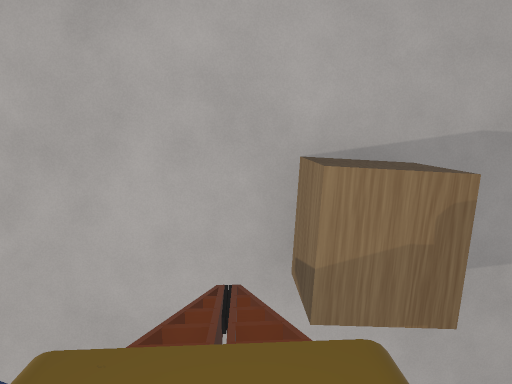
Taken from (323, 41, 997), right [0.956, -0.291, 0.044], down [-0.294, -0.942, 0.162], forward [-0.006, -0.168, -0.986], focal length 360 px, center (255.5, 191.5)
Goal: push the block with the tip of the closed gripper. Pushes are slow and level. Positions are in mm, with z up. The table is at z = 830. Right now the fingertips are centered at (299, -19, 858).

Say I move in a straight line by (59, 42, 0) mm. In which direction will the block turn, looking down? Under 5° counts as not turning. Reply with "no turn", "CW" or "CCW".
CW

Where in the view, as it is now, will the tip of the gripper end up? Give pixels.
(341, 150)

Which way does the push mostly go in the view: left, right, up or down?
up
